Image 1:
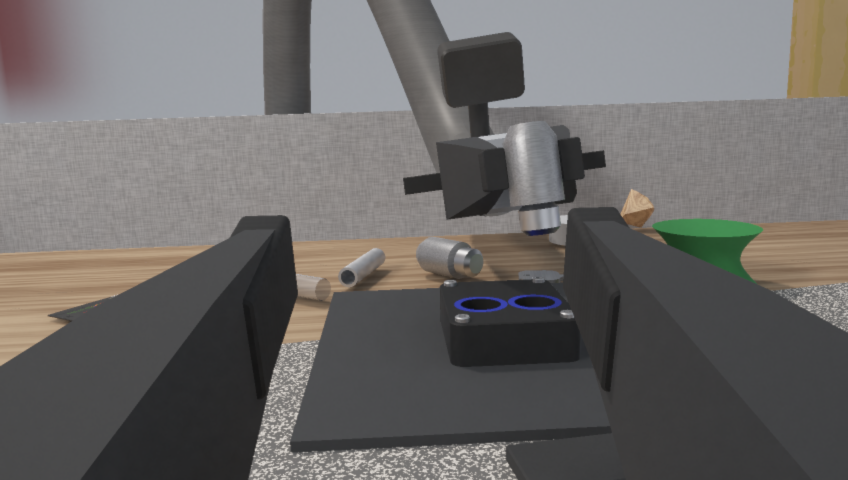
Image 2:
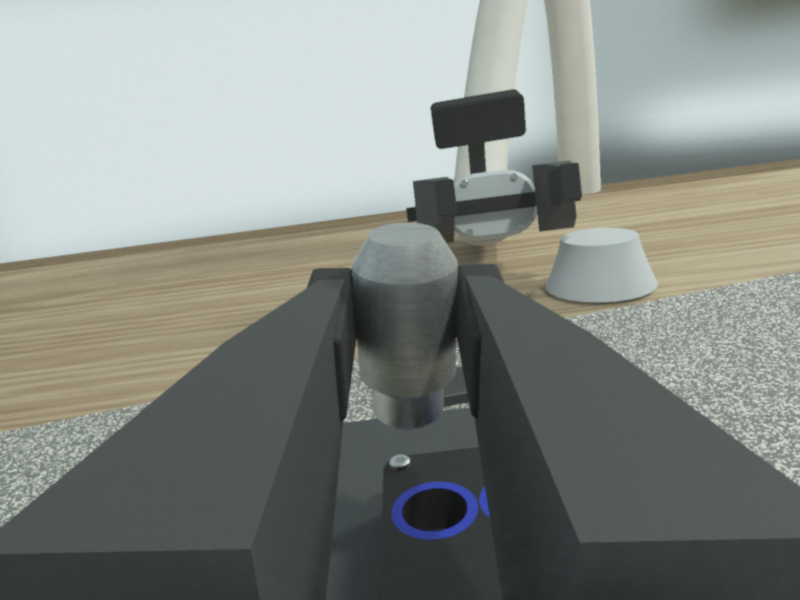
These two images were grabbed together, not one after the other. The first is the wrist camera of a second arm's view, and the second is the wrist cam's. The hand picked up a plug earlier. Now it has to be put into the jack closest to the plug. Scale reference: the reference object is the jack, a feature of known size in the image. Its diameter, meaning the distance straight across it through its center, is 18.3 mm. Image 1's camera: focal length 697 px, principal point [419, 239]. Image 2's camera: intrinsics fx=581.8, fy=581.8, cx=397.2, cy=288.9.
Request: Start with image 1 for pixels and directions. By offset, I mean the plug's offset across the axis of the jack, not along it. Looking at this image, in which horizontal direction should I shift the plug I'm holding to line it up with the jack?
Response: To the left.

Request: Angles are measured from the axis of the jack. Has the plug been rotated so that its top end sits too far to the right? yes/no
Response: no

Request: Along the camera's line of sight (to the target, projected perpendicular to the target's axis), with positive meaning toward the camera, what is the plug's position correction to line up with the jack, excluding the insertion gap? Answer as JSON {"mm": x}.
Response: {"mm": 2.7}

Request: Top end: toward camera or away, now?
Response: away

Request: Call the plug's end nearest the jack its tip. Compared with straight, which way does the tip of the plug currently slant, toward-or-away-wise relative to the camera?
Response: Toward the camera

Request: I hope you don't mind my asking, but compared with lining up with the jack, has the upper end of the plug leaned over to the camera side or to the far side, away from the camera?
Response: Far side
